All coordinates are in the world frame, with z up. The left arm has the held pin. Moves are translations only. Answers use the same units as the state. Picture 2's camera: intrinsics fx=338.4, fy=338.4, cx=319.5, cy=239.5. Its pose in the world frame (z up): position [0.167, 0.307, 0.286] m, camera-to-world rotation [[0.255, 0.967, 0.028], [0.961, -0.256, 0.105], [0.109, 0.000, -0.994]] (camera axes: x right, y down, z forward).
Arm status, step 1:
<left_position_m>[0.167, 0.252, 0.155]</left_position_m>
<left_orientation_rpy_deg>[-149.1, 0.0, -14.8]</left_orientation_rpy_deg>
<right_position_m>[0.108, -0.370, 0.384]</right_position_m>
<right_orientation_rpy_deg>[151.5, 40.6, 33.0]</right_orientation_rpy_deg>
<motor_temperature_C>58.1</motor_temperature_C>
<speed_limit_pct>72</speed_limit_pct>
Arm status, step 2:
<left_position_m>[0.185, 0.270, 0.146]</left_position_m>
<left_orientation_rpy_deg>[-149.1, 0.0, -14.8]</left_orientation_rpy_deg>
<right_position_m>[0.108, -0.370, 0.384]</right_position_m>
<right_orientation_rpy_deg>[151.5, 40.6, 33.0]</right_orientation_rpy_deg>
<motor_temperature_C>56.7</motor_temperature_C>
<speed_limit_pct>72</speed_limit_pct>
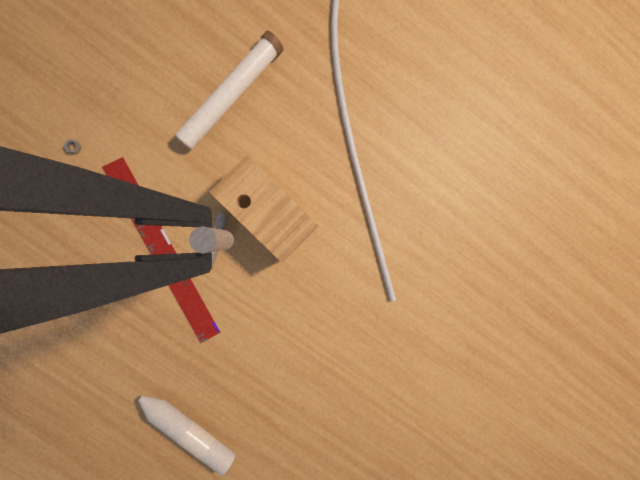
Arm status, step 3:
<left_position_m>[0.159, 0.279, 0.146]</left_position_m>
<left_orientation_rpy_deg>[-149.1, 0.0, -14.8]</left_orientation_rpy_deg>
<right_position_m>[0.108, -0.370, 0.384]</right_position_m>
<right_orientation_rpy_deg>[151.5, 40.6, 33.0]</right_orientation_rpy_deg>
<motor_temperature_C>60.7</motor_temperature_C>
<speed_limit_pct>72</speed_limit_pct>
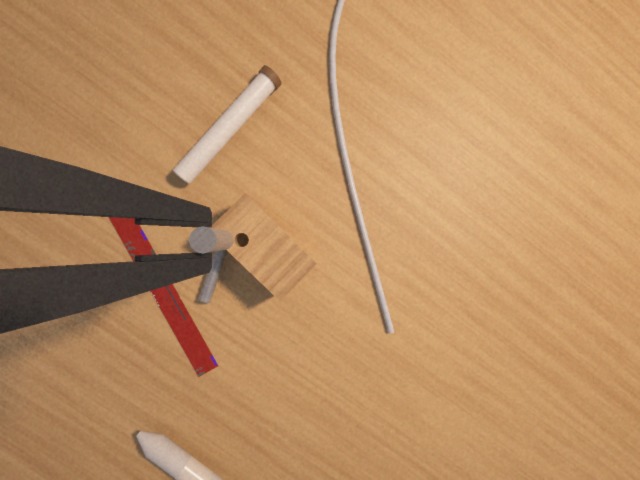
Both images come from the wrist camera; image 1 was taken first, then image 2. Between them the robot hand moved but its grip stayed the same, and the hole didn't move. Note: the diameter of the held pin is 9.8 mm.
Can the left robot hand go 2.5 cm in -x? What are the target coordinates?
[0.134, 0.279, 0.146]
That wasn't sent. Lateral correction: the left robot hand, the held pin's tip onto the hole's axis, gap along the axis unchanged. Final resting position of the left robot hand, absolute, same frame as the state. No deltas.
[0.159, 0.279, 0.146]
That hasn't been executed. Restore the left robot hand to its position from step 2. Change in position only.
[0.026, -0.009, 0.000]
